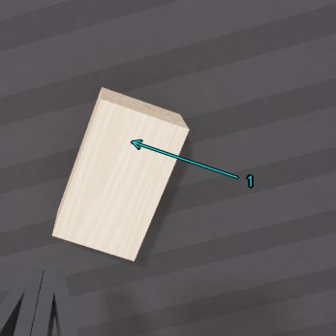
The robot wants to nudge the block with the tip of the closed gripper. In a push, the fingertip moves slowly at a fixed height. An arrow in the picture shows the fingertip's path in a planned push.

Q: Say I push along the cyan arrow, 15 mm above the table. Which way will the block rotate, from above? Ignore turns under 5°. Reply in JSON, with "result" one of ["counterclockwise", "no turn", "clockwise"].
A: {"result": "counterclockwise"}
